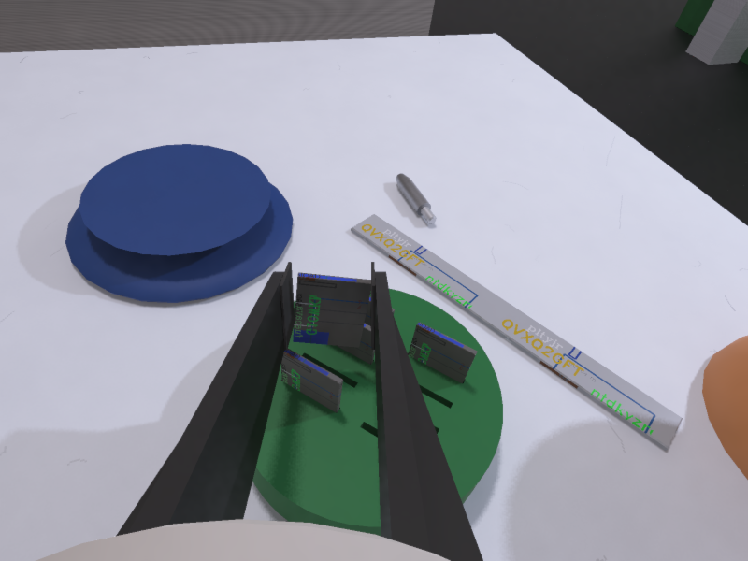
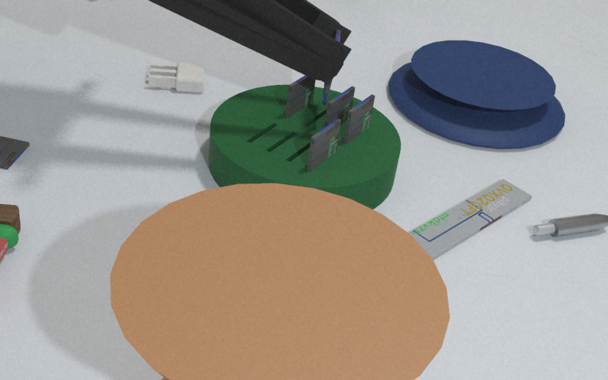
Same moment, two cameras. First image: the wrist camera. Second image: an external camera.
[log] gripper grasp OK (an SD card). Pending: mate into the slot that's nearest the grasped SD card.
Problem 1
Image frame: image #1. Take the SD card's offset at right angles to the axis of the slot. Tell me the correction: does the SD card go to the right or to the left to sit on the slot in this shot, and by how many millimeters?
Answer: To the right, 1.8 millimeters
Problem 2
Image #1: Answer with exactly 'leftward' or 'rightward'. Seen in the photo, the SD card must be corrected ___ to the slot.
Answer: rightward
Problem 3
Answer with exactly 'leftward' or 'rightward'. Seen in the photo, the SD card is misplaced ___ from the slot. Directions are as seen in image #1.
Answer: leftward
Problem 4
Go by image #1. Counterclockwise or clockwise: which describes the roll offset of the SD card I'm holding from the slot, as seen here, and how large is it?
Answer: Counterclockwise, 30°.
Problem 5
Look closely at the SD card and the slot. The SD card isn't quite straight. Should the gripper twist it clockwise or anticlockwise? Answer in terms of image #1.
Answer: clockwise
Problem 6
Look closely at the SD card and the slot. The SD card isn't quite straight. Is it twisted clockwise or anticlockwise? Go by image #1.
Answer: anticlockwise
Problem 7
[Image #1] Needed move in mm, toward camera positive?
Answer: 2.1 mm
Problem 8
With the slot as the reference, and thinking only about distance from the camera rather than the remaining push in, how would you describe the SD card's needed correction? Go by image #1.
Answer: Closer to the camera
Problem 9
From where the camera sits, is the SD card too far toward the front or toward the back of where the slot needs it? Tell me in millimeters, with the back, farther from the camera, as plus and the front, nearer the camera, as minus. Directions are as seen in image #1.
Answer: +2.1 mm
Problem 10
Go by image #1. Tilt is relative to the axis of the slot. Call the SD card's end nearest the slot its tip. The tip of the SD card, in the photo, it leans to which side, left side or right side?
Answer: left
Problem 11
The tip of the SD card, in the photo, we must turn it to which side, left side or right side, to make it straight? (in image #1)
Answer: right
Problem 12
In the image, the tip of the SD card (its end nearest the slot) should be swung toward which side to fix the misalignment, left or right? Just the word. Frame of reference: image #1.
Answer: right
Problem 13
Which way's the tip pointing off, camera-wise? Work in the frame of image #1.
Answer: Toward the camera.
